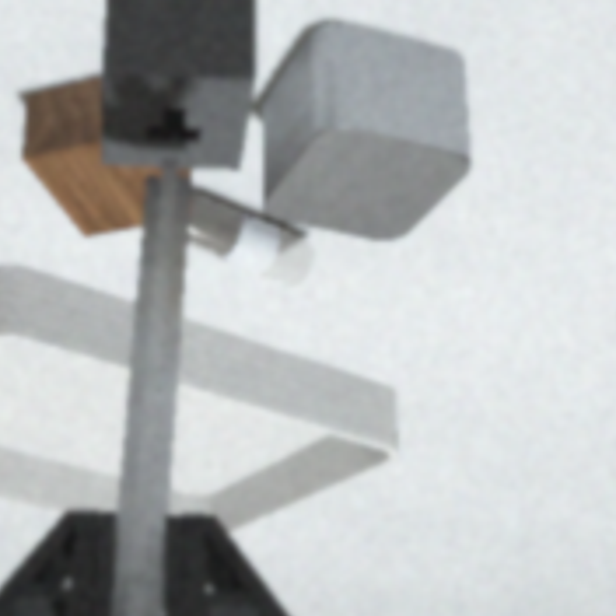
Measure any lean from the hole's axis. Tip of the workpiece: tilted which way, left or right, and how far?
2.2° to the right
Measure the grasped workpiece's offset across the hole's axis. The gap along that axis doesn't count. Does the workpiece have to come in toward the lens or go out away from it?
in
